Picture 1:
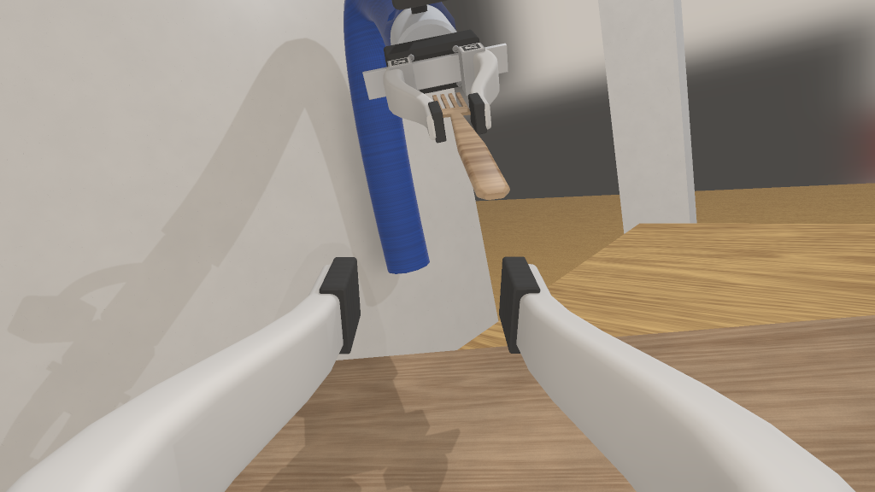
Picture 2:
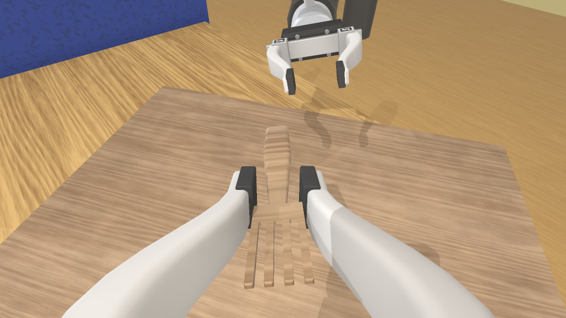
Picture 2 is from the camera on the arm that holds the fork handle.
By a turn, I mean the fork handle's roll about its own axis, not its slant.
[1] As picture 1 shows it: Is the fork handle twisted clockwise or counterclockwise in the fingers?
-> Clockwise
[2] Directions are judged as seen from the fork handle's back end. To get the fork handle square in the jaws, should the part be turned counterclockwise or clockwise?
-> Clockwise
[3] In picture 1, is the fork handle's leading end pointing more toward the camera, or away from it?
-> Toward
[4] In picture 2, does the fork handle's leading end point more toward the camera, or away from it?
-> Away
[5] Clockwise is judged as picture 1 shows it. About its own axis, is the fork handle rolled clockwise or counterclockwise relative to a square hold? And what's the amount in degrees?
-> Clockwise, 5°
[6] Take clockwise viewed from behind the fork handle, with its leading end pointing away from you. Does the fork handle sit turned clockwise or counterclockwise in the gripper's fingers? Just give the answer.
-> Counterclockwise
